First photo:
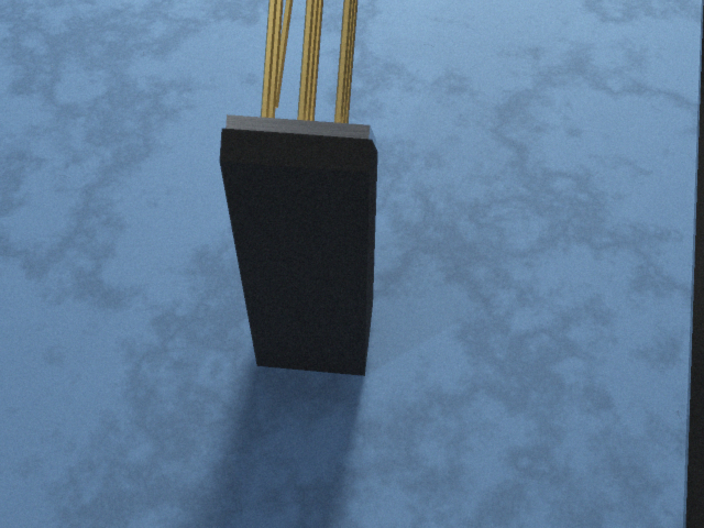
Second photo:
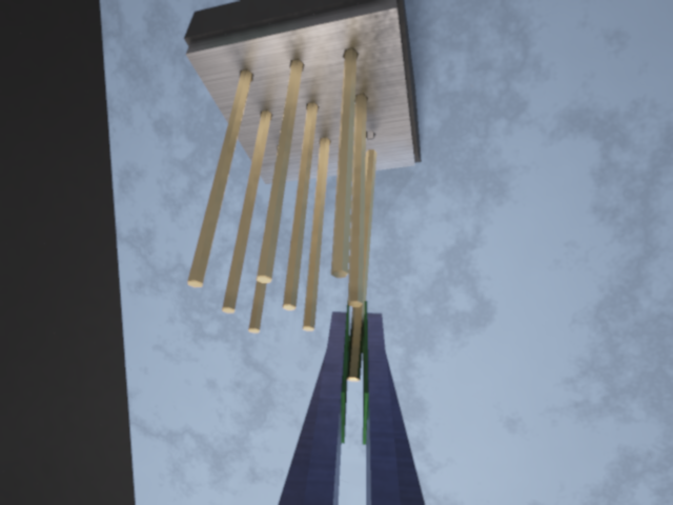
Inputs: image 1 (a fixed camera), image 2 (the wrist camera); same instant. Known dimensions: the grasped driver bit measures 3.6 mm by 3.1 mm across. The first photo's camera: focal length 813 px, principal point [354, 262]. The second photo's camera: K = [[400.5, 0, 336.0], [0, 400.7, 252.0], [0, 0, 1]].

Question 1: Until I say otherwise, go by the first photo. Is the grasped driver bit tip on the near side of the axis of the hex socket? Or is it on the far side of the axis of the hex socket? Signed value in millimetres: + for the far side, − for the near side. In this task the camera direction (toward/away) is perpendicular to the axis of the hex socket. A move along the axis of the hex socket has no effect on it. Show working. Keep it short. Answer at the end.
The first photo: tip at [274, 107], hex socket at [275, 128]
The second photo: tip at [371, 152], hex socket at [369, 135]
Let g be the gap along the axis, d the offset away from the first photo's camera, and s the offset to the right in the first photo
s ≈ -1.3 mm
In the first photo it looks 9.2 mm out along the axis: 1.0 g - 0.1 d = 9.2
In the second photo it looks 5.3 mm out along the axis: 0.69 g + 0.67 d + 0.25 s = 5.3
Solving: g = 9.1 mm, d = -1.0 mm
Final answer: -1.0
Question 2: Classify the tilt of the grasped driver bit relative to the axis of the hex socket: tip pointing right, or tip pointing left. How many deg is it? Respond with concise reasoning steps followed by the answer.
Tip at [274, 107]
30 mm back along its center line: [283, 42]
If it were straight, that would be at [279, 41]
The difference has a component of 4.1 px right
At about 2.2 px/mm, that's 4.1 / 2.2 = 1.9 mm
Its tail end leans asin(1.9 / 30) = 4° that way, so its tip points left
Final answer: 4 degrees left
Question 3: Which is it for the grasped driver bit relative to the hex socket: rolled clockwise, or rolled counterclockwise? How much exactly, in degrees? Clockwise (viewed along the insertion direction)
Unclear from this view: probably between 19 degrees clockwise and 12 degrees counterclockwise. A closer look or another angle would help.
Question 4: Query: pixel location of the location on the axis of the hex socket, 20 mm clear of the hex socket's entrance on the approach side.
[279, 84]
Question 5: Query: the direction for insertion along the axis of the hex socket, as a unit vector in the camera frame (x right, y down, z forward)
[-0.08, 1.00, 0.06]
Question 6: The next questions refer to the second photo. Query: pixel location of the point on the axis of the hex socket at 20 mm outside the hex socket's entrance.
[368, 181]
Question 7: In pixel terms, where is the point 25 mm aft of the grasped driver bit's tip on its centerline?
[366, 216]
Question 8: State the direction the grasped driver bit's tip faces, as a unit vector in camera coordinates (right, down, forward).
[0.10, -0.88, 0.46]
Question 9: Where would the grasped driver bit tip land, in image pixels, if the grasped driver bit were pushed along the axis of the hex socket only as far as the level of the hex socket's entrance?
[371, 132]
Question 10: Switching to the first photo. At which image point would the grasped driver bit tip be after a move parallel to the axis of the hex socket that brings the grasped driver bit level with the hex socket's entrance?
[273, 127]
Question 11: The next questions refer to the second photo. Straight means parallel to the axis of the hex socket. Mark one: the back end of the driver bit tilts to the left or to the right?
left
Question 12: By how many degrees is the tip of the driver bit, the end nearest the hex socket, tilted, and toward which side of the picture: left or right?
3° to the right
